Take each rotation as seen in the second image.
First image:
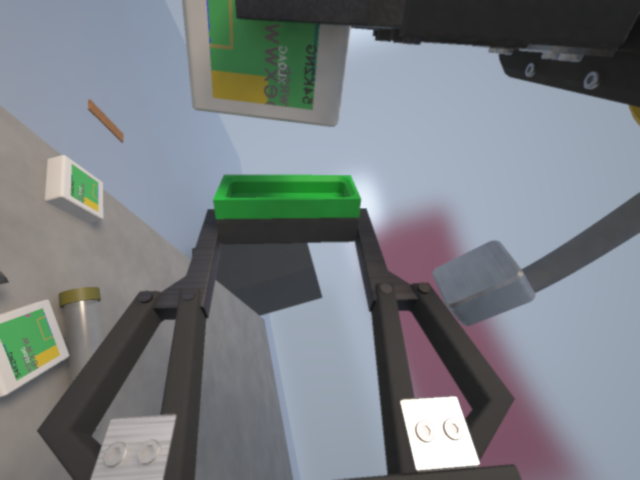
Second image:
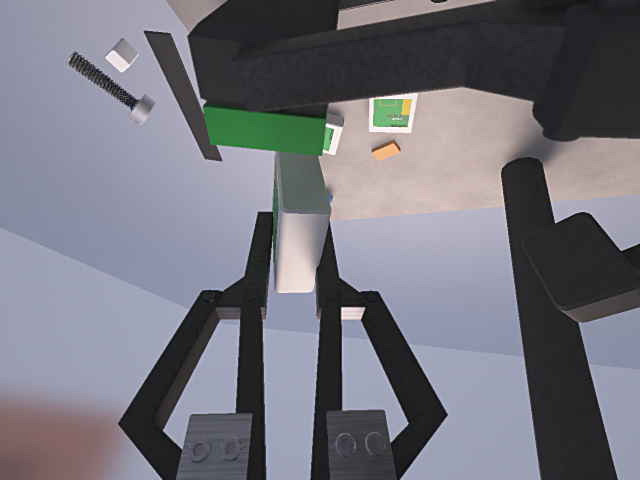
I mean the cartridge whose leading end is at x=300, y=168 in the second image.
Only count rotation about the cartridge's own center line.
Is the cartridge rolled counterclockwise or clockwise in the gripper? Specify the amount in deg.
counterclockwise, 5°

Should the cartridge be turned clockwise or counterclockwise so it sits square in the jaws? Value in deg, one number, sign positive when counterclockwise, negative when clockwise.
-5
